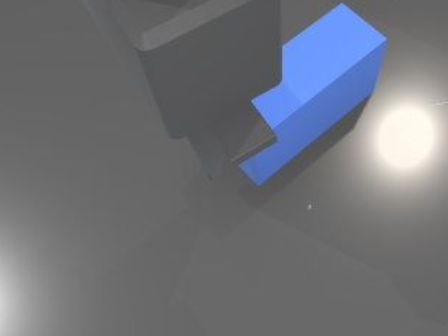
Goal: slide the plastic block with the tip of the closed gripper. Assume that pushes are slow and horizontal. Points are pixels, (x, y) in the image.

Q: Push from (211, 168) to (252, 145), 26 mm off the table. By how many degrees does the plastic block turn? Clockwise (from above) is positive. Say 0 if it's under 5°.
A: 0
